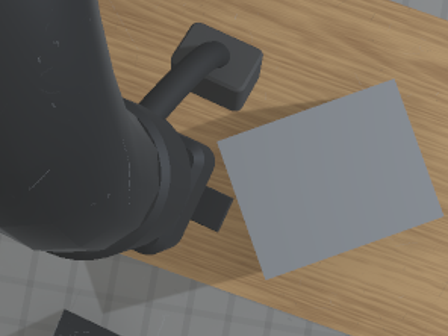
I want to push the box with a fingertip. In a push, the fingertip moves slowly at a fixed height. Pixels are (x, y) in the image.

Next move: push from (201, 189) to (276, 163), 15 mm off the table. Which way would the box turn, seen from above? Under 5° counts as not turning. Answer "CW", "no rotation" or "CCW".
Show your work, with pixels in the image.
In the image, it goes mostly right.
The center of mass is at (330, 179).
The push's line passes above the center of mass.
Pushing right, above the center of mass, turns it clockwise.
Answer: CW
